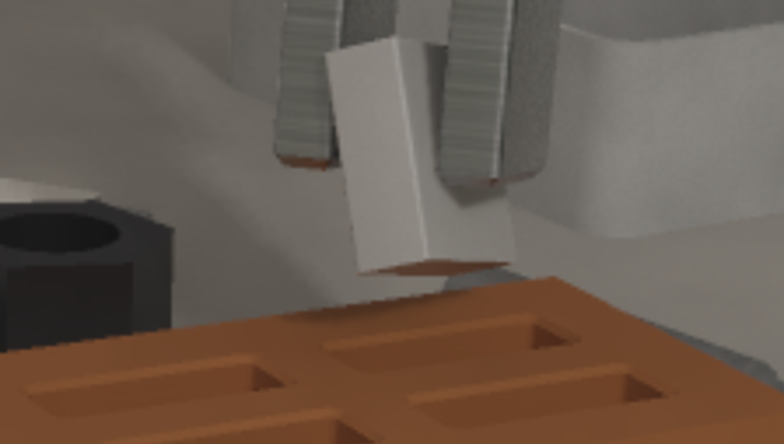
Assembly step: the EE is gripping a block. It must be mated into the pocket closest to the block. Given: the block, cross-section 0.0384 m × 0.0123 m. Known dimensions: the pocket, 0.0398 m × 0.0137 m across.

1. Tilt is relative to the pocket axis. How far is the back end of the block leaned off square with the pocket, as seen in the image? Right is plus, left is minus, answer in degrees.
-13°

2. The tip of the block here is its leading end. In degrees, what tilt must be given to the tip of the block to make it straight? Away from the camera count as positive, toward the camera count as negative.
+22°

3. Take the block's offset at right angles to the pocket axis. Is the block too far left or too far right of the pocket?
left

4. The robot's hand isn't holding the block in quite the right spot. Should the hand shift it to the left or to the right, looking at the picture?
It should shift it to the right.

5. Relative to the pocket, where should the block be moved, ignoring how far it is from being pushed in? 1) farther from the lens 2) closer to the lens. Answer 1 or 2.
1

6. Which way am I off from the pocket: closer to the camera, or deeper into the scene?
Closer to the camera.
